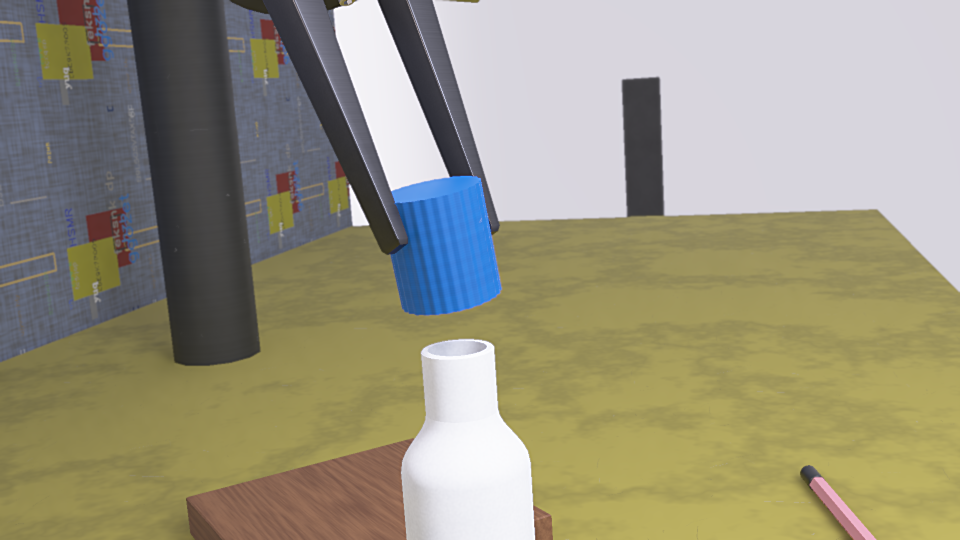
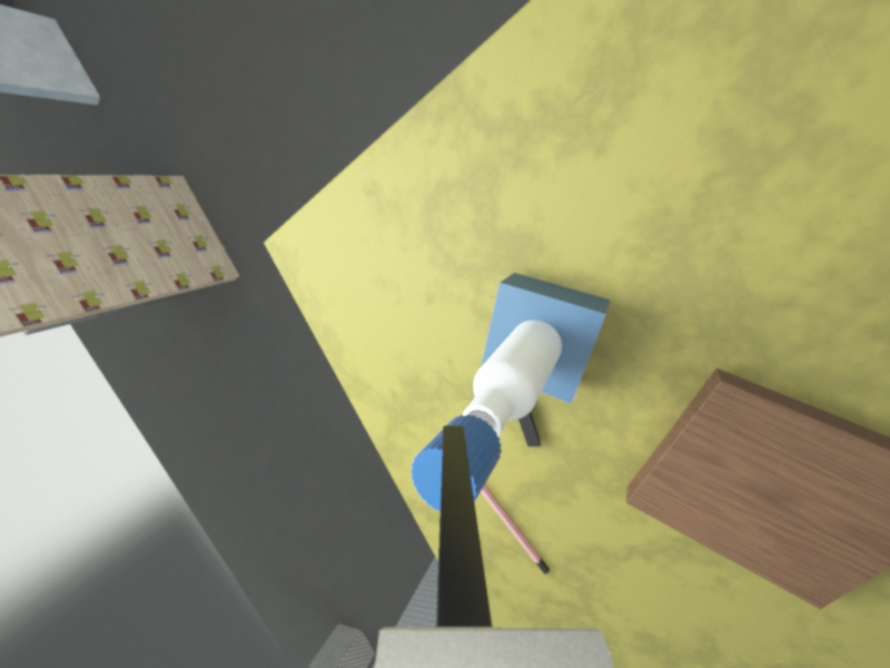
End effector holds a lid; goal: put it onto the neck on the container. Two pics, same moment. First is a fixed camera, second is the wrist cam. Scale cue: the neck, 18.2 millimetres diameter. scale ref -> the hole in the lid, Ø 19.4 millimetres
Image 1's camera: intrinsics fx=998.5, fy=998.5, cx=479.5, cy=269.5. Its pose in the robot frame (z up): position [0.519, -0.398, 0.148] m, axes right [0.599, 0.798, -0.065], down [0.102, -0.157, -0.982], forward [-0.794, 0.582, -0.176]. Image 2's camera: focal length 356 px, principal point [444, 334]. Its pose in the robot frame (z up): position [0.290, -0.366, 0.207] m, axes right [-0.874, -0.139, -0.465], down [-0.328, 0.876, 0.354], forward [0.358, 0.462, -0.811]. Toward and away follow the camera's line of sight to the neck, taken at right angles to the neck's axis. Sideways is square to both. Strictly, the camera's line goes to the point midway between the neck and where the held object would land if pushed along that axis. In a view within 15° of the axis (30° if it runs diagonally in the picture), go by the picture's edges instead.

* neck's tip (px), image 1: [457, 348]
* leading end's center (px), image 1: [451, 297]
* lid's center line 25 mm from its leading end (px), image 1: [431, 200]
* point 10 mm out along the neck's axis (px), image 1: [454, 309]
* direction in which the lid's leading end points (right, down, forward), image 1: [0.18, 0.95, 0.26]
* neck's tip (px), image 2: [481, 423]
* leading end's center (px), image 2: [472, 442]
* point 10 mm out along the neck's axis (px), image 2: [472, 437]
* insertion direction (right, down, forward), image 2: [0.47, -0.35, 0.81]
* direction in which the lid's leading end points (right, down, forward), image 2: [0.44, -0.22, 0.87]
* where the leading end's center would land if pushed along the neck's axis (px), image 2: [483, 425]
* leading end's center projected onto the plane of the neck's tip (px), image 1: [455, 347]

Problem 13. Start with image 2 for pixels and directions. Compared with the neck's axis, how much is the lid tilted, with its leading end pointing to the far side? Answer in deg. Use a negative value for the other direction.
8

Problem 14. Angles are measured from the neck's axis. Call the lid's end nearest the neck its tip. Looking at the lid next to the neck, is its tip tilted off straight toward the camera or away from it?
Its tip is tilted off away from the camera.

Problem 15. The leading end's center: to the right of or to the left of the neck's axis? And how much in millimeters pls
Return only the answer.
right, 1.3 mm
